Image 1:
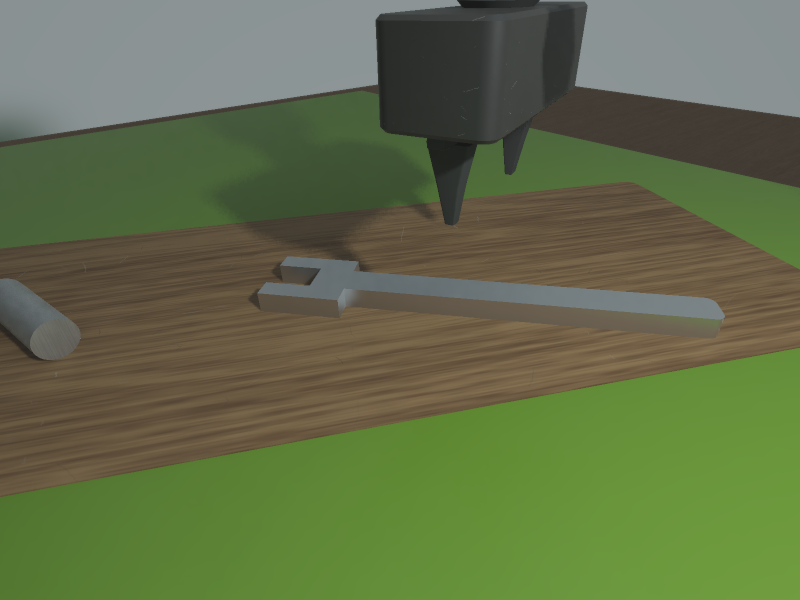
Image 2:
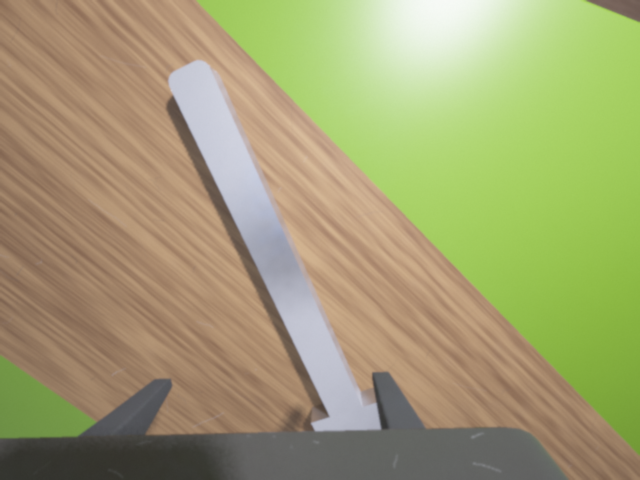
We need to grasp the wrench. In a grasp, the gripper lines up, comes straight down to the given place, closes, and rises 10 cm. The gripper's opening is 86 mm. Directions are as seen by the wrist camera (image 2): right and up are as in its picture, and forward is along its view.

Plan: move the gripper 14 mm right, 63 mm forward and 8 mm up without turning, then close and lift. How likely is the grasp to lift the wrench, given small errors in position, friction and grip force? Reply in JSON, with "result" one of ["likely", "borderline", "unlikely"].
{"result": "borderline"}

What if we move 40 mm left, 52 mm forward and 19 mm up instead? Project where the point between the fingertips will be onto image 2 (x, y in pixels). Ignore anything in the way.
[219, 307]

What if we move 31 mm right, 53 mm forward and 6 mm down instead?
[335, 346]

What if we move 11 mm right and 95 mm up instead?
[295, 155]

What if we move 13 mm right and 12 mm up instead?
[302, 350]

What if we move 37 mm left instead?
[184, 379]

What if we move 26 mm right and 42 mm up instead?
[330, 280]

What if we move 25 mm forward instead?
[279, 355]
